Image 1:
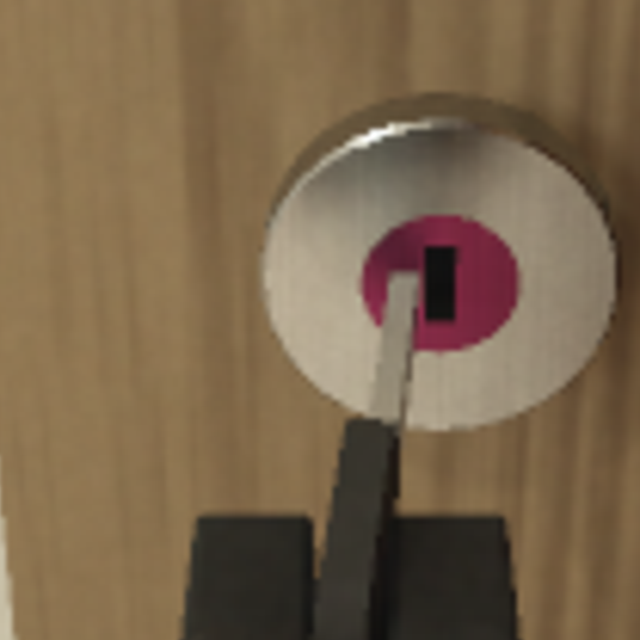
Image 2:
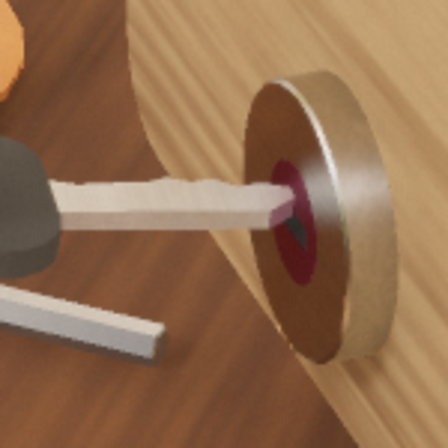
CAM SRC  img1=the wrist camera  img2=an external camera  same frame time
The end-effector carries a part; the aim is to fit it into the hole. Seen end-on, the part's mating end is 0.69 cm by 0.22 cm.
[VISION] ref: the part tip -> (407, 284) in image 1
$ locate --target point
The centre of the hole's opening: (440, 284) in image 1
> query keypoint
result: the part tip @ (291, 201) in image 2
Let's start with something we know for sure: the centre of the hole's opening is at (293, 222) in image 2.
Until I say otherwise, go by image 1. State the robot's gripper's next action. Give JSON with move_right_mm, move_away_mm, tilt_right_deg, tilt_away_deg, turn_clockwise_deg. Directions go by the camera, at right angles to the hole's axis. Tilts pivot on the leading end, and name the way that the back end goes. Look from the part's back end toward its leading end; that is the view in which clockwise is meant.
{"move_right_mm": 2.6, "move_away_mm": 0.3, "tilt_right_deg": 6, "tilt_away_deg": -8, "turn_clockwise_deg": 0}
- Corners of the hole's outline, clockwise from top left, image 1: (425, 245), (457, 245), (455, 323), (423, 323)
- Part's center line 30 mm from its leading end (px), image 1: (367, 559)
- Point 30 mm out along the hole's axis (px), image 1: (449, 510)
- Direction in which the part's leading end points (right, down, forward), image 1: [0.11, -0.60, 0.80]
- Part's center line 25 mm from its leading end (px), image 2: (45, 203)
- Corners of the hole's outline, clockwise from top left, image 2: (280, 193), (306, 229), (306, 251), (279, 215)
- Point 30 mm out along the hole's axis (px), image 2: (8, 273)
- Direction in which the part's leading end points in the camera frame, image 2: [0.98, -0.02, 0.17]
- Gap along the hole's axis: 0.4 mm
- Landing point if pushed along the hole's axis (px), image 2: (294, 200)
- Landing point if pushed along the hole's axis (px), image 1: (407, 281)
